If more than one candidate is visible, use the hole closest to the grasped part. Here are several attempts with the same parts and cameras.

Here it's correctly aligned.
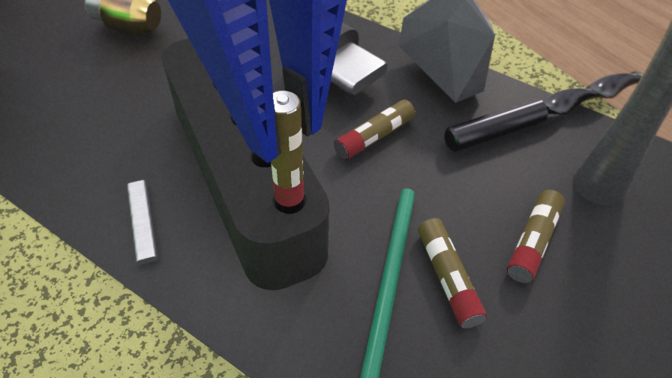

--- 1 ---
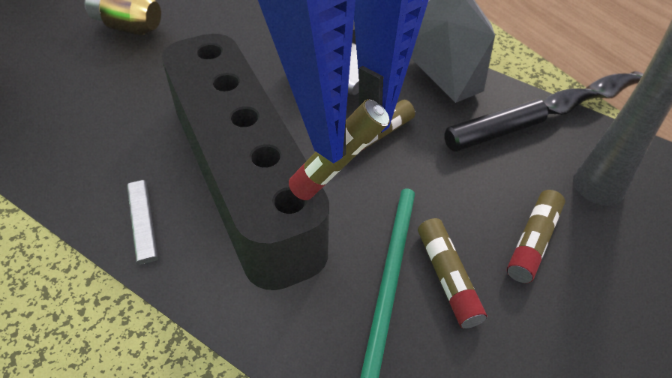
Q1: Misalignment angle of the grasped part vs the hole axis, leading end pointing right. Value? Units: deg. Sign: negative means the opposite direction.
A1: -34
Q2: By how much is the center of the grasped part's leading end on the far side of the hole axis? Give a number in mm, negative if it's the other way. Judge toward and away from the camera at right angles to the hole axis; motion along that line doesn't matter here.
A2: 3
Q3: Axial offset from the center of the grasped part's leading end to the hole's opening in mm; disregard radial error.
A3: 3 mm

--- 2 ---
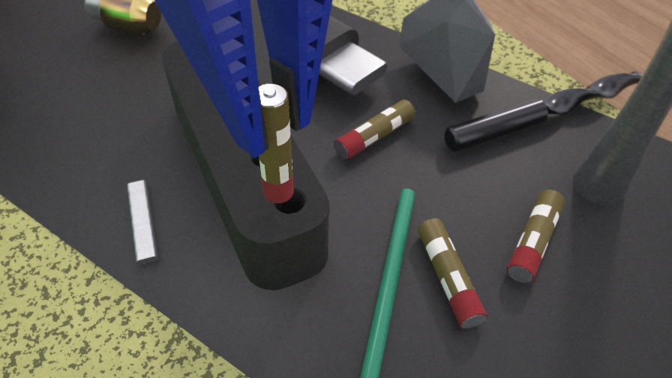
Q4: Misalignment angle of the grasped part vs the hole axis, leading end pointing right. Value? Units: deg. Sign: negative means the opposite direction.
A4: 0
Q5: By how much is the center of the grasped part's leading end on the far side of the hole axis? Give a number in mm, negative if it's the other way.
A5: -1
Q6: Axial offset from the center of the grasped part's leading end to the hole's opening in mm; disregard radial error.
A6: 7 mm

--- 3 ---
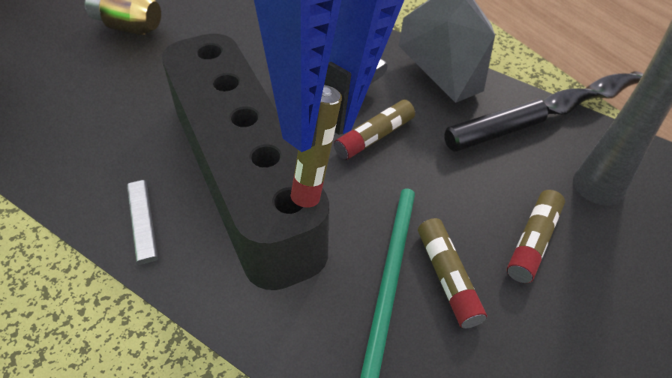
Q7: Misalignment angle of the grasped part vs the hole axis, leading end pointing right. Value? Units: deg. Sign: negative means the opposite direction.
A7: -9
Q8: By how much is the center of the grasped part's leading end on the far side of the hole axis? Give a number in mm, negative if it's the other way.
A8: -1
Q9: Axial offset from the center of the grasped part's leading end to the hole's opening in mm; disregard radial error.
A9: 2 mm

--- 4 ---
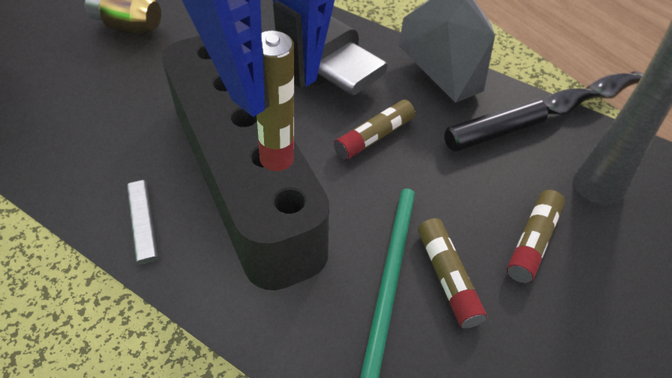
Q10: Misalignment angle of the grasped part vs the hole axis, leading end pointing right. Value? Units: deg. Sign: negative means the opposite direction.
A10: -2
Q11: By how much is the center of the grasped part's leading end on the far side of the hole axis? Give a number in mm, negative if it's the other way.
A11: -6
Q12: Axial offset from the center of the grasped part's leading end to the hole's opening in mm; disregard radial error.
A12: 29 mm
